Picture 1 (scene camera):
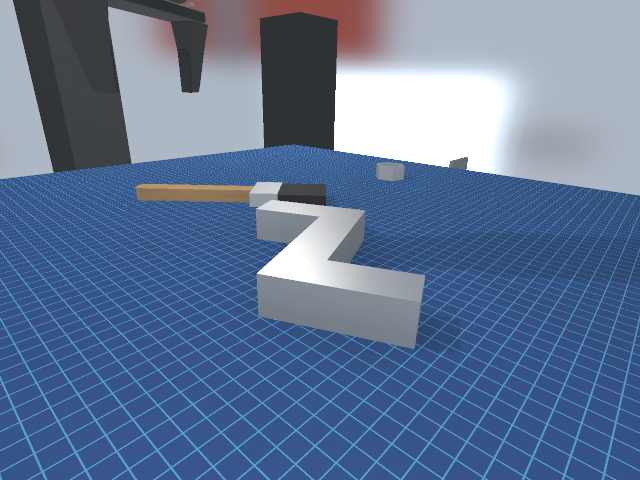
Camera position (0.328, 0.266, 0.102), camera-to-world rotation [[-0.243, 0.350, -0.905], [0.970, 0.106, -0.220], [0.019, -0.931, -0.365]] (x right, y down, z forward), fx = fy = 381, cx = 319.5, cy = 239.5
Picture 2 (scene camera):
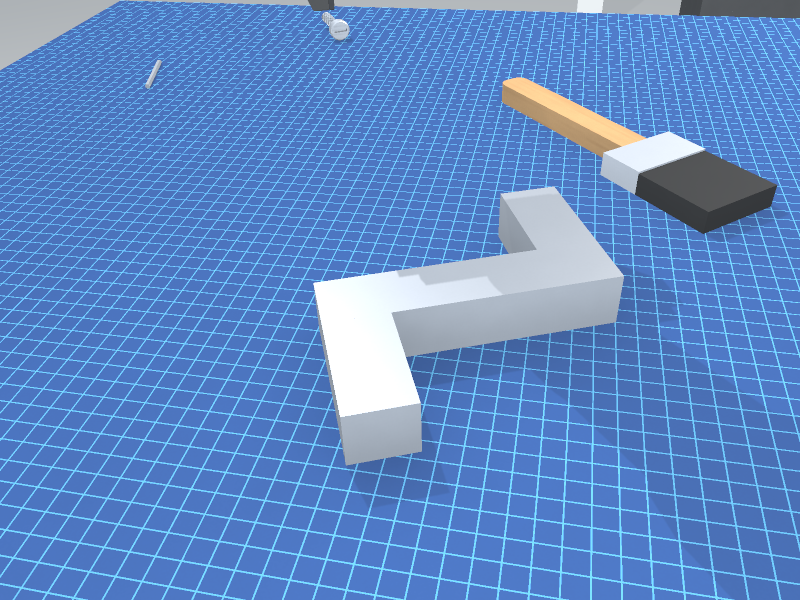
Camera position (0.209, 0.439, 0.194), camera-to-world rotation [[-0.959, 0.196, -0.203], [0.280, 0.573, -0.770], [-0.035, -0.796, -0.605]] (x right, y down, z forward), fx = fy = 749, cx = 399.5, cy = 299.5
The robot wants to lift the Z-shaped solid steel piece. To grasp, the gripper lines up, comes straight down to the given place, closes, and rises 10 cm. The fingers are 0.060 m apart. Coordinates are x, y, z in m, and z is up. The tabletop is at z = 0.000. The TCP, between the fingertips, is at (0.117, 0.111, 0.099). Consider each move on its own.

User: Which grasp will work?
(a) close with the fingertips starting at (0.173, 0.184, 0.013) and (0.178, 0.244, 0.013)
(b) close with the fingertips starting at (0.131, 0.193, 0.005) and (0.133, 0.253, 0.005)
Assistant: (b)

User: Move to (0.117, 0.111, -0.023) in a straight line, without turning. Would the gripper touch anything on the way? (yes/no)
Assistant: yes

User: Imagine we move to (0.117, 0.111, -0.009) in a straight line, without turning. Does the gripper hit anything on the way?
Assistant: Yes.
